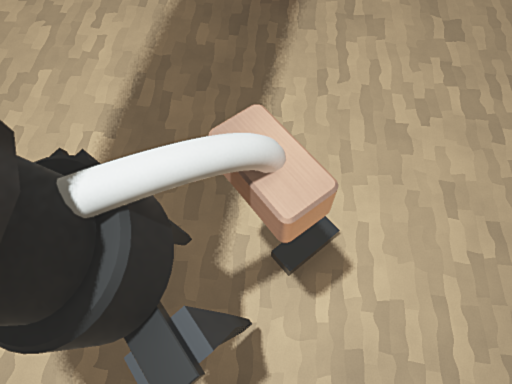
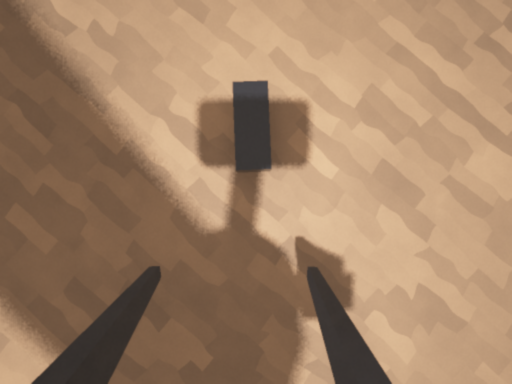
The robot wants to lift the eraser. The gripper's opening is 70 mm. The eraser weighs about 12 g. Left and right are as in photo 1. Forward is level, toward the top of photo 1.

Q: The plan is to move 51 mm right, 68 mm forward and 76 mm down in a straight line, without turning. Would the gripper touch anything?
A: Yes
